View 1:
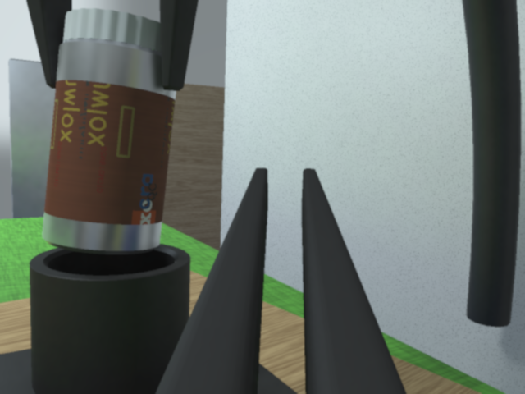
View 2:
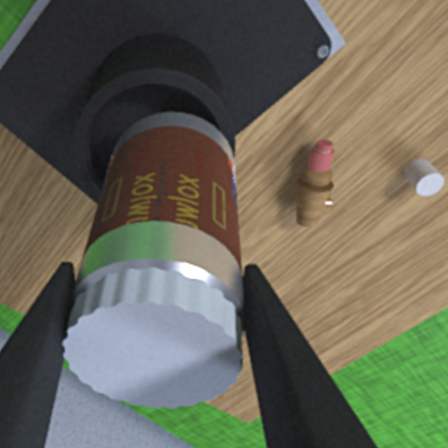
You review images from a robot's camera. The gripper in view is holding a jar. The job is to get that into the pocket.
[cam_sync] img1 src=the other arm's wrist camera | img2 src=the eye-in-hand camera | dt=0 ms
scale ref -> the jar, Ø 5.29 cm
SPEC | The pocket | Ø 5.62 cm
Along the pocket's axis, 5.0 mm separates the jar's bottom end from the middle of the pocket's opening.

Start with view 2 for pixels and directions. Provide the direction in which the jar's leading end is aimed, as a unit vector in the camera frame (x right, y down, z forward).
[0.12, -0.72, 0.69]
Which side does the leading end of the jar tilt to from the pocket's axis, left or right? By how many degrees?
Right, 4°
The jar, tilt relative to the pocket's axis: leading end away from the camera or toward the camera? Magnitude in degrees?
Toward, 4°
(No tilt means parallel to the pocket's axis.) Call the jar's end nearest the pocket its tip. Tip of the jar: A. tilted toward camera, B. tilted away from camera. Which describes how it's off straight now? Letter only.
A
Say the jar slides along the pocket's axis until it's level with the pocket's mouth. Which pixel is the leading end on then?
(171, 164)
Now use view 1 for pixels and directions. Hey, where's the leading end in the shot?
(102, 243)
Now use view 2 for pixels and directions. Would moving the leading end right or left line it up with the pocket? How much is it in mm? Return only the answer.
Left, 8 mm
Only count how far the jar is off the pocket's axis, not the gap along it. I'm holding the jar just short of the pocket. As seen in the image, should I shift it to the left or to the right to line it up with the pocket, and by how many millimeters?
To the left, 8 mm
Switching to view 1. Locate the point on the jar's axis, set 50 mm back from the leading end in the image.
(113, 137)
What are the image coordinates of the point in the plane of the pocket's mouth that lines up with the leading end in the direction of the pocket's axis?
(102, 253)
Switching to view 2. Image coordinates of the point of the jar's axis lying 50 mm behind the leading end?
(163, 244)
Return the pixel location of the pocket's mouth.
(153, 155)
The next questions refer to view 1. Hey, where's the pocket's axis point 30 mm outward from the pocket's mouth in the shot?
(113, 192)
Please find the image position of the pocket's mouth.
(113, 257)
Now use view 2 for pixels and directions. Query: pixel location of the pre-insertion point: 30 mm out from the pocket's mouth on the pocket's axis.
(151, 189)
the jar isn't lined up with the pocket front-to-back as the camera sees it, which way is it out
back, away from the camera
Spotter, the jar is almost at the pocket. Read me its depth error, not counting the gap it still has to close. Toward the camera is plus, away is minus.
-4 mm
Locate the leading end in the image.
(171, 169)
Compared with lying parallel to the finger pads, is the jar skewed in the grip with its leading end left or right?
Right
